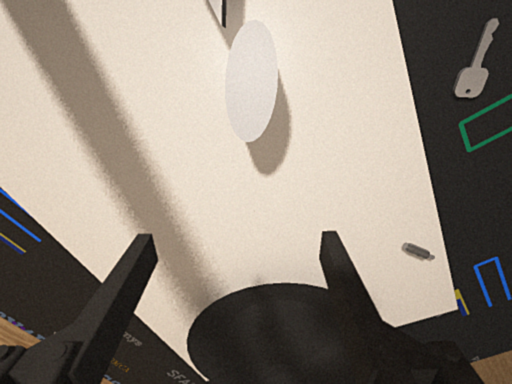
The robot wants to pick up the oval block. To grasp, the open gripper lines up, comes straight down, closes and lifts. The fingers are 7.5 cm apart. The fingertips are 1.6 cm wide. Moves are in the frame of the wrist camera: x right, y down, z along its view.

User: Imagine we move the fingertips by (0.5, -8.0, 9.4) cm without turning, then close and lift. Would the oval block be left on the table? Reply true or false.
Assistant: false
